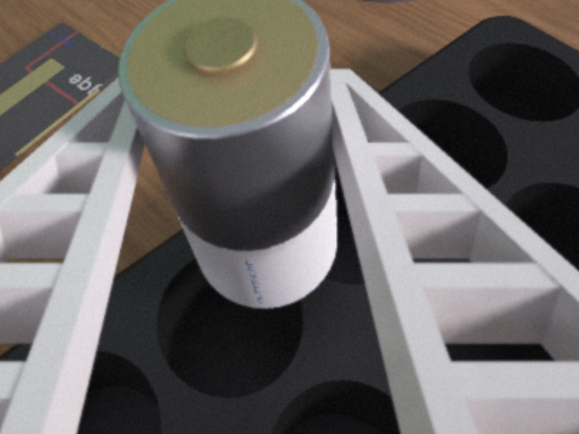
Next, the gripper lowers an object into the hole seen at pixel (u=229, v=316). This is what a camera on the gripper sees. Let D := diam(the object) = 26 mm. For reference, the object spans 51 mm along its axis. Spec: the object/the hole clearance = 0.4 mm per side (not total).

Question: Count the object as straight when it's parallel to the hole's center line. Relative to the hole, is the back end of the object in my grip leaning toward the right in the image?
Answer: No
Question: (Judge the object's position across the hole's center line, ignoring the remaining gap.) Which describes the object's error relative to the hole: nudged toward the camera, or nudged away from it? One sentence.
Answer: It's nudged away from the camera.
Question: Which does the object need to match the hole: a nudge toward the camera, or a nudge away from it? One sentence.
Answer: It needs a nudge toward the camera.
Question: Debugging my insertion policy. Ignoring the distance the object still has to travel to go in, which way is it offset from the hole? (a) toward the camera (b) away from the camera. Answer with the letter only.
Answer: b
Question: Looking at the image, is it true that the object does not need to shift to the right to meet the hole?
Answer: Yes
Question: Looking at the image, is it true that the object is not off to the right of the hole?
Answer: No
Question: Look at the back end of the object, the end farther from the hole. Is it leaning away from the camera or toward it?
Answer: Toward it
